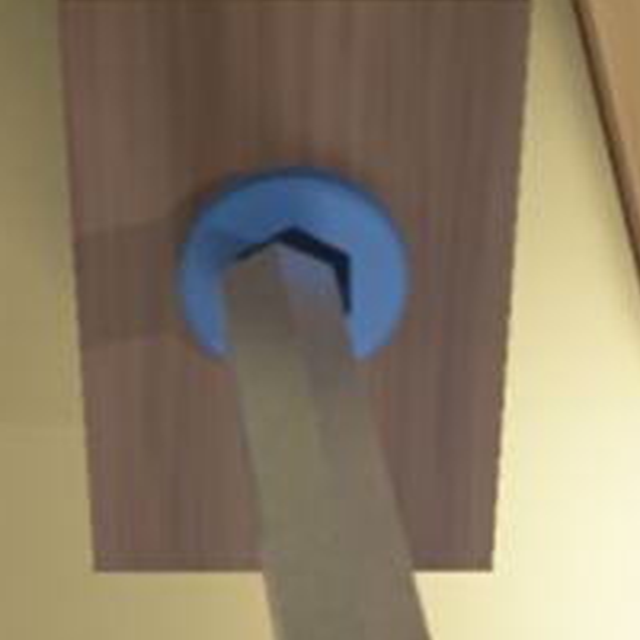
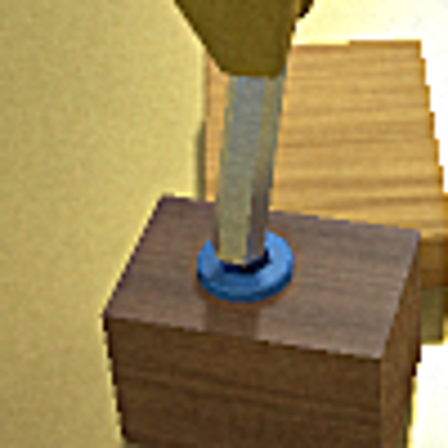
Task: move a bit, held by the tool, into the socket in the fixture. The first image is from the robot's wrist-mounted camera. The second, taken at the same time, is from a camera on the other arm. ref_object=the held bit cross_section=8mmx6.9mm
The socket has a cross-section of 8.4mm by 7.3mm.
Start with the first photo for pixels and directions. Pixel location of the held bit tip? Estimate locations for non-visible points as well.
(274,292)

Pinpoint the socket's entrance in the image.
(293,285)

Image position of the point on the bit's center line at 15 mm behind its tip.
(307,445)

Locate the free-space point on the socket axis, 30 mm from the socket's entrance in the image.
(295,568)

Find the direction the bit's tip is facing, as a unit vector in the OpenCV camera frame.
[-0.13, -0.60, 0.79]

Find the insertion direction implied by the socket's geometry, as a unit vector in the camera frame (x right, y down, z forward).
[0.00, -0.50, 0.87]

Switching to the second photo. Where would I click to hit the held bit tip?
(237,252)

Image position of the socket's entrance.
(244,258)

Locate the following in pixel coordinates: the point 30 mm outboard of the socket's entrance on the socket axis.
(231,92)

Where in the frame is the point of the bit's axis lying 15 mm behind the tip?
(246,165)

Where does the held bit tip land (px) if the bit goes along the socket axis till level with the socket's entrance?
(238,263)

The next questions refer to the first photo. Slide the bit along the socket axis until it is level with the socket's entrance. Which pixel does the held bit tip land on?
(274,277)

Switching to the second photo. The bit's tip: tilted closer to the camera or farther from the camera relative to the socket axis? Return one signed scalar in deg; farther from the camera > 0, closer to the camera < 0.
-5

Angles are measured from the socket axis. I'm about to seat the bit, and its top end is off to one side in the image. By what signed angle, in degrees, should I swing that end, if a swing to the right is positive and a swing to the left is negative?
-9°

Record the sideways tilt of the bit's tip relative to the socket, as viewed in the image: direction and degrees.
Left, 9°

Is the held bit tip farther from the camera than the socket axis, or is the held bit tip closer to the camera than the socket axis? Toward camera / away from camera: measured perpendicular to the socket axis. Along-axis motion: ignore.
closer

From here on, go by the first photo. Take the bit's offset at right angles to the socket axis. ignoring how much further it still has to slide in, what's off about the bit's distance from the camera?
it's too close

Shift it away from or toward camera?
Away
